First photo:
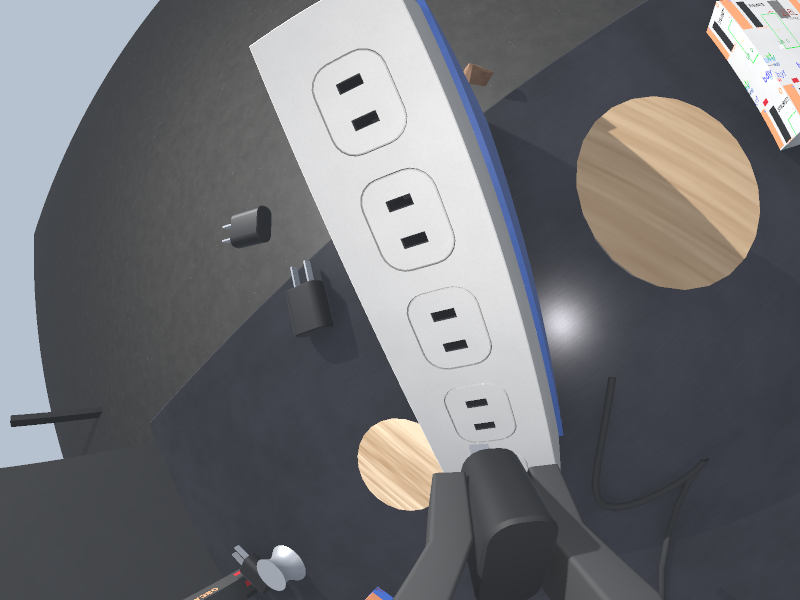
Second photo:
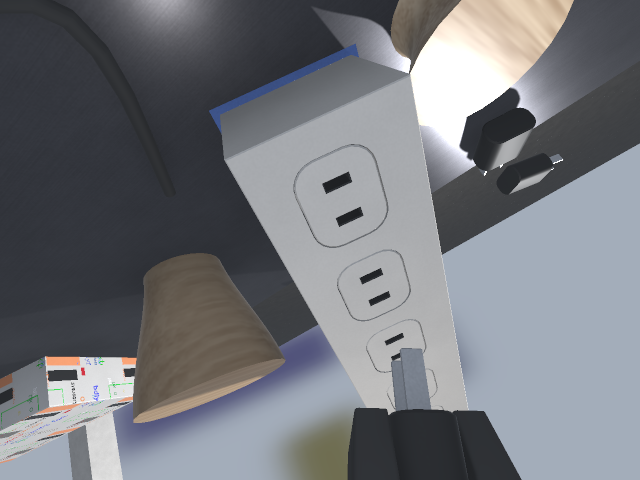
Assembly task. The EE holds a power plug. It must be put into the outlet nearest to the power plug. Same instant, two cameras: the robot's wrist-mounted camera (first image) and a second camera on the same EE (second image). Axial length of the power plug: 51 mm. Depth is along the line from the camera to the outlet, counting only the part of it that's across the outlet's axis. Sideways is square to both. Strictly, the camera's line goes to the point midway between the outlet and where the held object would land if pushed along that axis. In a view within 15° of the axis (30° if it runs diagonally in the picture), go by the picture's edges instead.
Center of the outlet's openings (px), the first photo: [480, 415]
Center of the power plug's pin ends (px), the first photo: [476, 462]
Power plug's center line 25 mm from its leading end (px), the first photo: [493, 504]
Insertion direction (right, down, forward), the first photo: [0.26, -0.44, 0.86]
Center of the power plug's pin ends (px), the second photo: [405, 355]
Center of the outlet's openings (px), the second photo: [375, 287]
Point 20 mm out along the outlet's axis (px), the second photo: [399, 328]
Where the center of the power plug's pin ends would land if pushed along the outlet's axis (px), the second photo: [372, 296]
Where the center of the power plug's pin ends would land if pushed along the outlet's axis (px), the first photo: [484, 408]
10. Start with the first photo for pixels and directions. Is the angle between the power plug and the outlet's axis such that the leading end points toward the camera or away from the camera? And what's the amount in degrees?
Away, 21.8°
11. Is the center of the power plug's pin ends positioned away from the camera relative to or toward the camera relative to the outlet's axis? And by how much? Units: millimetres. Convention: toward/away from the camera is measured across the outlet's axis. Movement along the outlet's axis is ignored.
Toward, 4 mm
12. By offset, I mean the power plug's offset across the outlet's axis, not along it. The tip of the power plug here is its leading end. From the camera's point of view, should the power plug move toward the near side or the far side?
Toward the far side.
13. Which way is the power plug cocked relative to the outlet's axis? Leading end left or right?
Left
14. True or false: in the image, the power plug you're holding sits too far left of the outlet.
False
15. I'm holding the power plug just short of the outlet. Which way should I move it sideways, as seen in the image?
Left.
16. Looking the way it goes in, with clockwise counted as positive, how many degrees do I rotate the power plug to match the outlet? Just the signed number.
-19.7
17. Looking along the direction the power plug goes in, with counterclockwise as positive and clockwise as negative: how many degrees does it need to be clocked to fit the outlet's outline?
19.7°
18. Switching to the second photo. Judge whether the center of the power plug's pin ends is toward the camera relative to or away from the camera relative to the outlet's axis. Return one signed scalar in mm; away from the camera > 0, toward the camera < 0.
3
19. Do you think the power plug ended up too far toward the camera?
No
